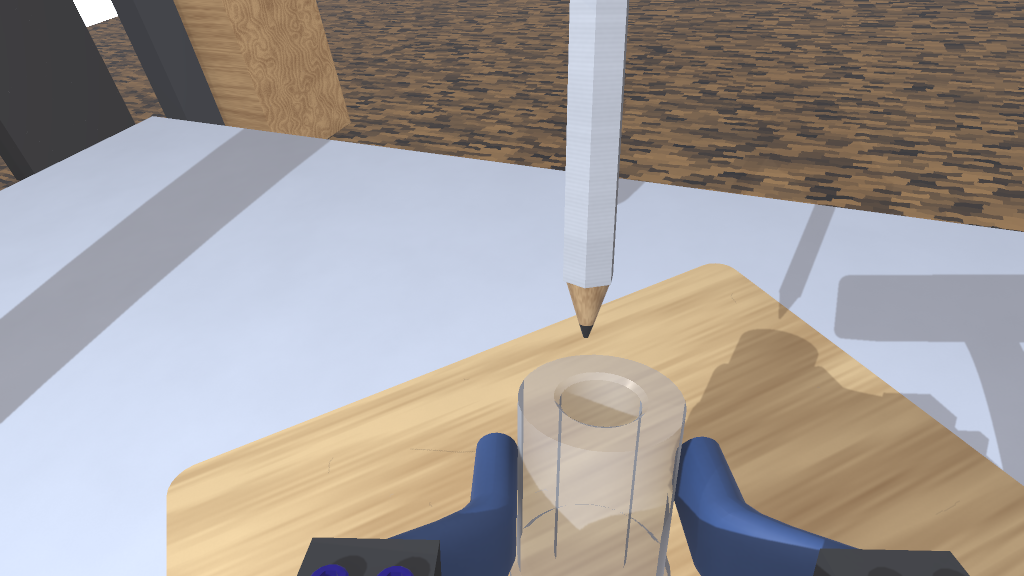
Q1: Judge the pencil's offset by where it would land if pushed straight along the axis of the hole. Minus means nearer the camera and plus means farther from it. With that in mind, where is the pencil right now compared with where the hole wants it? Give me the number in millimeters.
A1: +2 mm

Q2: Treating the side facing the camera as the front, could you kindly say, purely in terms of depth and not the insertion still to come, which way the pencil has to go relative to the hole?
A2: Toward the front

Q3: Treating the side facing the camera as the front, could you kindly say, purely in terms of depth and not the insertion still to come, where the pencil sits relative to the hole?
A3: Behind it

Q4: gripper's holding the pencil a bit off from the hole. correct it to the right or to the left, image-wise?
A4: to the right
